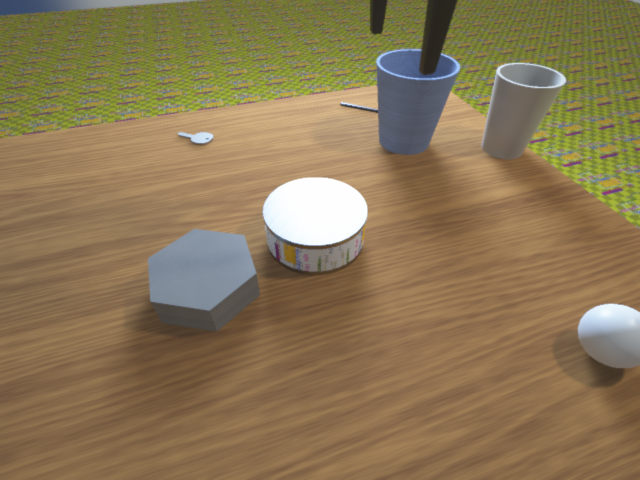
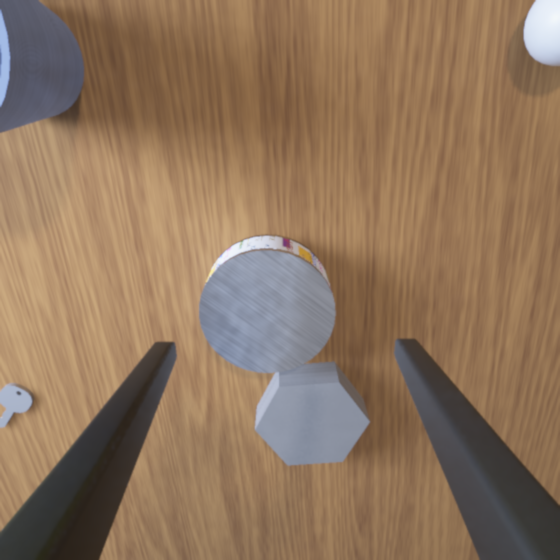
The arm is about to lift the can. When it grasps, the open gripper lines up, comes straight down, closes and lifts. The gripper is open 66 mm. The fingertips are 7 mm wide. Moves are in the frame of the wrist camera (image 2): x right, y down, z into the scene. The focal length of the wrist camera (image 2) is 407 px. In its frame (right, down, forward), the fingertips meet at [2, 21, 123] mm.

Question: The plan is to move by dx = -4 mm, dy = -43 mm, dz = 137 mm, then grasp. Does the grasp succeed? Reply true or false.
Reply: false

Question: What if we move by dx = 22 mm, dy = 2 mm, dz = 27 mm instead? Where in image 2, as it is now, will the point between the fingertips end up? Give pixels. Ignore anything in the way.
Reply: [345, 340]

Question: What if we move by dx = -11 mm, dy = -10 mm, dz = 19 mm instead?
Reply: [252, 309]

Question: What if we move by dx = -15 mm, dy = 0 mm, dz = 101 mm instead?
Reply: [255, 317]
